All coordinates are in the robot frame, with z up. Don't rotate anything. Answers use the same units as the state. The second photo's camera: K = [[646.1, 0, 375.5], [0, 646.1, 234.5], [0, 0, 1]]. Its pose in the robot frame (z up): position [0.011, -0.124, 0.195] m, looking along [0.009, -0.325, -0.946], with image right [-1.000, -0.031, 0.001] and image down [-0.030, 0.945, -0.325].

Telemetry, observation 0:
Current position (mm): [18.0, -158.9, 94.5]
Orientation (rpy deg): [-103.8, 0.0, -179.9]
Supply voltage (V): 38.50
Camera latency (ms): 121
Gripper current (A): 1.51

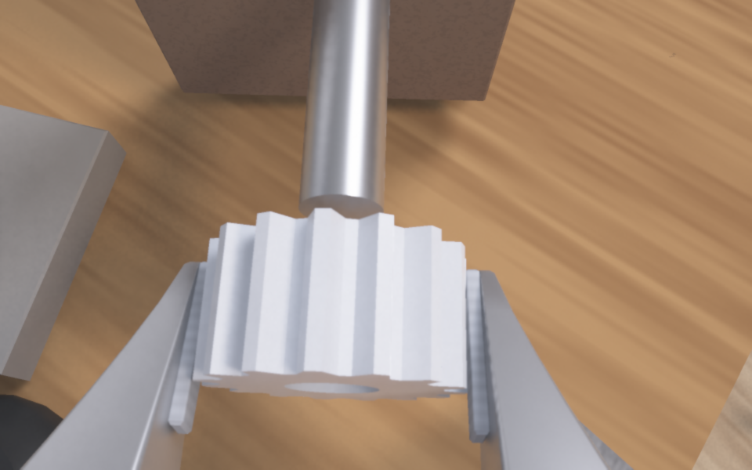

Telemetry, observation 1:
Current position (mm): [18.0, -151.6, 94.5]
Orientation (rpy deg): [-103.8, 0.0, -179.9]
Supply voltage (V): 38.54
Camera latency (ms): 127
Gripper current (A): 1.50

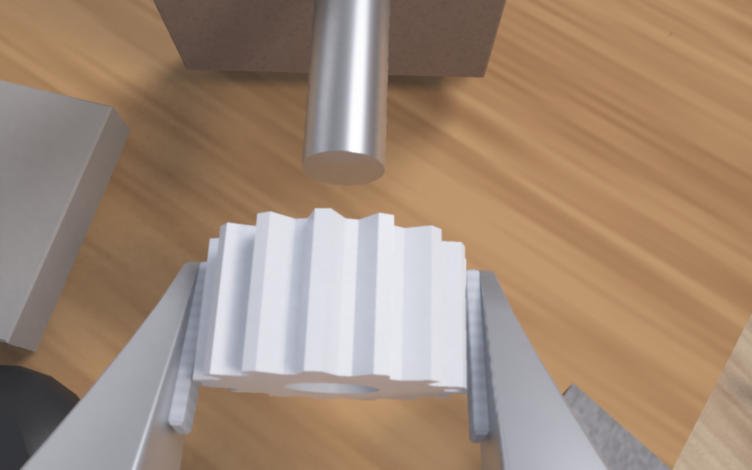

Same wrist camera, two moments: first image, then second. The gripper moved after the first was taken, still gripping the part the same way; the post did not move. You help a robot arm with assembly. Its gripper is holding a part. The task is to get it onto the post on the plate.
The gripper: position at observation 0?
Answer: [18.0, -158.9, 94.5]
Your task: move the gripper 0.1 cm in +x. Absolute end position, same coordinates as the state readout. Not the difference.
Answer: [19.0, -151.6, 94.5]
